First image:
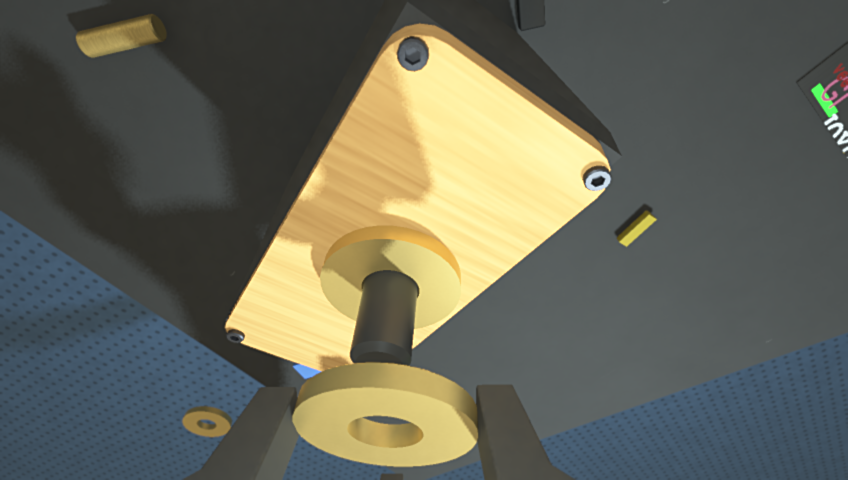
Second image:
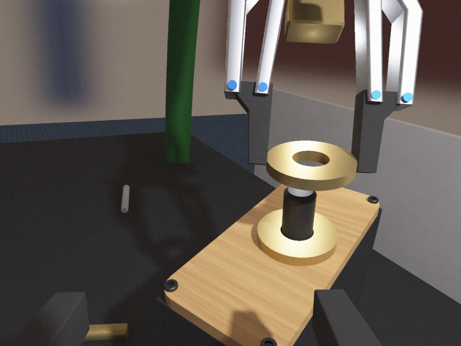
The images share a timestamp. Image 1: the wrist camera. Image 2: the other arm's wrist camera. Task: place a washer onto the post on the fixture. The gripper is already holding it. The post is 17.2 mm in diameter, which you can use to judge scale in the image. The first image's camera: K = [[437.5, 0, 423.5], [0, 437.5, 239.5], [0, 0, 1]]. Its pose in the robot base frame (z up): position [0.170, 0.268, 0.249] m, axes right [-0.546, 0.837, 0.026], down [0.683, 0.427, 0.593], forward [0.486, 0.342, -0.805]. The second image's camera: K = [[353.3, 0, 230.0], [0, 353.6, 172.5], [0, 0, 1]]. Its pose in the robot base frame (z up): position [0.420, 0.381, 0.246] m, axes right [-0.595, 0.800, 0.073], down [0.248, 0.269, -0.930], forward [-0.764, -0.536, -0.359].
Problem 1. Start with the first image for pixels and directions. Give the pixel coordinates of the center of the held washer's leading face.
(388, 408)
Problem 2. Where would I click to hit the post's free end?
(379, 364)
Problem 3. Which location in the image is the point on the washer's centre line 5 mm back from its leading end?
(385, 428)
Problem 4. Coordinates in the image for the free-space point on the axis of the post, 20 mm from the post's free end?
(368, 439)
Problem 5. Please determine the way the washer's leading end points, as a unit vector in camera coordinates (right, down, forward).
[0.06, -0.69, 0.72]
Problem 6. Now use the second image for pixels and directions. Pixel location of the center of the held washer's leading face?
(309, 168)
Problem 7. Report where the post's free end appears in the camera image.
(300, 190)
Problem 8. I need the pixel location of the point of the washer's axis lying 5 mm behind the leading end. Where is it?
(310, 160)
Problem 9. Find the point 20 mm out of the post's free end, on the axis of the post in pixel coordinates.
(303, 155)
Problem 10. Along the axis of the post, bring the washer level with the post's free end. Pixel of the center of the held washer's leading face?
(307, 189)
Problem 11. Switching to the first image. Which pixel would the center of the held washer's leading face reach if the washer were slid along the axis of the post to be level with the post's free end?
(393, 364)
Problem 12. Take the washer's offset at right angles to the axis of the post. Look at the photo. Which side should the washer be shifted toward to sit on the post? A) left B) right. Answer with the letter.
A
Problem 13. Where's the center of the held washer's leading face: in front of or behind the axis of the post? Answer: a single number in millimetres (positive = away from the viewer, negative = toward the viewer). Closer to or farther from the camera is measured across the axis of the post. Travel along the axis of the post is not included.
-1.1
